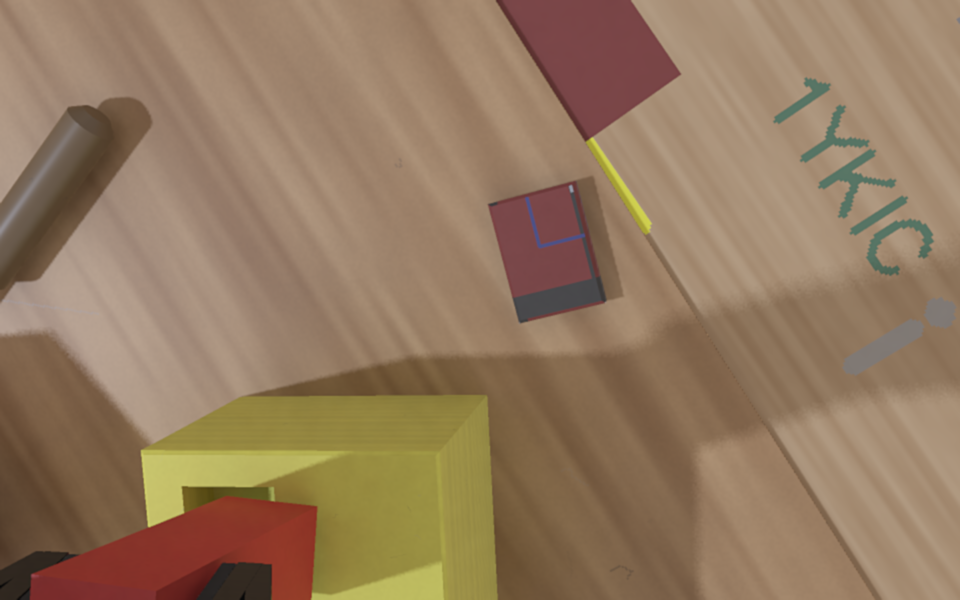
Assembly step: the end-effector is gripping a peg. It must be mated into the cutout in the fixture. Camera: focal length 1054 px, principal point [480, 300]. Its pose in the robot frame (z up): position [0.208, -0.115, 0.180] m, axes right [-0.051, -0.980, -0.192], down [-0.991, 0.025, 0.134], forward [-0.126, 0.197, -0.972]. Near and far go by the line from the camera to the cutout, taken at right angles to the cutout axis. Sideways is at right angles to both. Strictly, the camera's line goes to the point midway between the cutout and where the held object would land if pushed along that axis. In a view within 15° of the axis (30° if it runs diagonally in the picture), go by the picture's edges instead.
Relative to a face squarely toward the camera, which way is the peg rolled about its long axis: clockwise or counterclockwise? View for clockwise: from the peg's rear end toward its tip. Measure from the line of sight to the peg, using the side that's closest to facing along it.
Clockwise
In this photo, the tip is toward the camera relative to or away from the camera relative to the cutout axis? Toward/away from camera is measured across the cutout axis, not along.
Toward
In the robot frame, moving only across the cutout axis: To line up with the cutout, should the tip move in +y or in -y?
+y
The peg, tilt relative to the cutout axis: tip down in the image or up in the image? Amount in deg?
Down, 6.4 degrees
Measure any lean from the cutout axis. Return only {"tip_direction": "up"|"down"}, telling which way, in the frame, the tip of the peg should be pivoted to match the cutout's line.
{"tip_direction": "up"}
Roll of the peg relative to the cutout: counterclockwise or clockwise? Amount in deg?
Clockwise, 5.2 degrees
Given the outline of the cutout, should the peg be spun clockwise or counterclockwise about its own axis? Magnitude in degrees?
Counterclockwise, 5.2 degrees
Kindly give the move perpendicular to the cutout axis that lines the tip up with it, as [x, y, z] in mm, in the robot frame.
[1.8, 6.4, 0.0]
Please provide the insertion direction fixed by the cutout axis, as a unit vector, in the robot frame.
[0.00, 0.00, -1.00]
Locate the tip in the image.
[268, 549]
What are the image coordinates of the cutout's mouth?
[231, 534]
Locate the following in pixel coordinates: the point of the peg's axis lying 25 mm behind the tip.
[188, 594]
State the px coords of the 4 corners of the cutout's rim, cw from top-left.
[181, 486], [273, 487], [281, 582], [189, 579]
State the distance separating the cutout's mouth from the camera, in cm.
16.7 cm
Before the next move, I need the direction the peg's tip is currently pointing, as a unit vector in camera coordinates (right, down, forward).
[0.20, 0.01, 0.98]
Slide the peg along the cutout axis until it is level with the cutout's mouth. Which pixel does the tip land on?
[271, 546]
